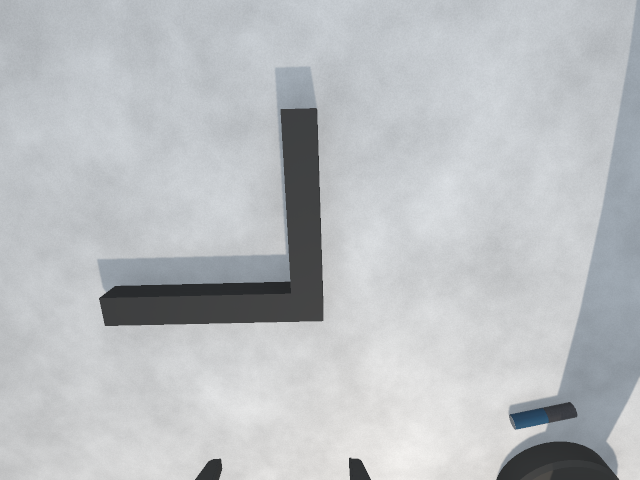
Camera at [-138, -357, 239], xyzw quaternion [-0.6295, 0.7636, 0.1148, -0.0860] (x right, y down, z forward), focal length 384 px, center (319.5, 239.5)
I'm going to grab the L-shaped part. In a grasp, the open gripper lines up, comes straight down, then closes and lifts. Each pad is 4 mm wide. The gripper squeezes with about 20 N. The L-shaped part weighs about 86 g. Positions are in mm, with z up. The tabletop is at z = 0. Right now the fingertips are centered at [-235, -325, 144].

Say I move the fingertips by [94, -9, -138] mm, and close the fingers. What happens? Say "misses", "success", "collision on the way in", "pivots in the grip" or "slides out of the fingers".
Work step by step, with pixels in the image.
Open fingertips: [255, 139] and [323, 138]
Their height above the table: 6 mm
Way in: clear.
The fingers overlap it by 13 mm from their tips.
Width at the pads: 19 mm
Once gripped, the pads press on it head-on.
Weight: about 86 g
Center of mass: [252, 261], 82 mm horizontally from the middle of where it's gripped
The pads can hold that.
Answer: success

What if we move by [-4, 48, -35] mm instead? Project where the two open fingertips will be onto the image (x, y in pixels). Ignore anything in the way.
[135, 415] and [231, 414]

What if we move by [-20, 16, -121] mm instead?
[256, 331] and [319, 330]
